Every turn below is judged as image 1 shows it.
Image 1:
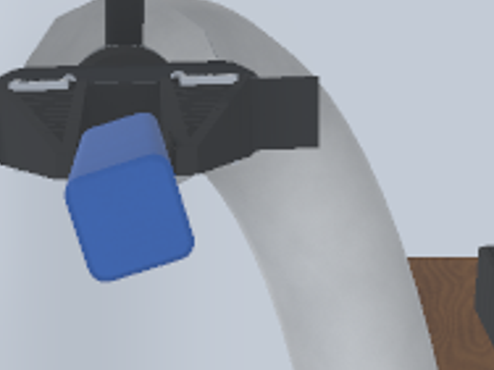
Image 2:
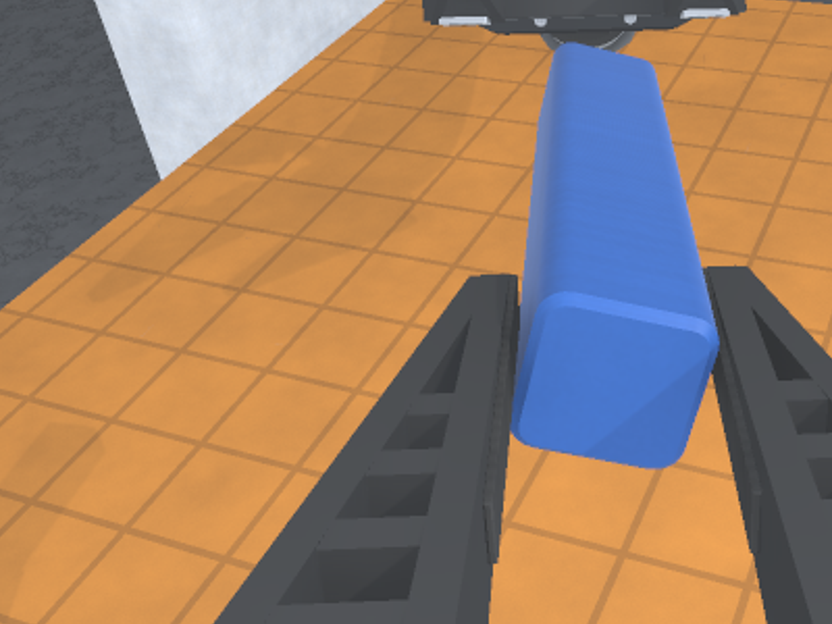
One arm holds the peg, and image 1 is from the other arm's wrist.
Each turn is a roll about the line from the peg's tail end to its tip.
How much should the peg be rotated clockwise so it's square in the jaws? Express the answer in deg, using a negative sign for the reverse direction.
15
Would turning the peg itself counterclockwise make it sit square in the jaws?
no
